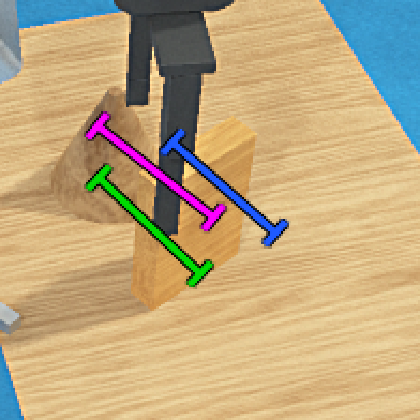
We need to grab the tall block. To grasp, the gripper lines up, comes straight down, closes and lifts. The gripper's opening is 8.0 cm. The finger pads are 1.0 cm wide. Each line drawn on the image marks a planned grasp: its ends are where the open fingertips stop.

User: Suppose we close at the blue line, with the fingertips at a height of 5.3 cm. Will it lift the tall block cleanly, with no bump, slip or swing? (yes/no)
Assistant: yes
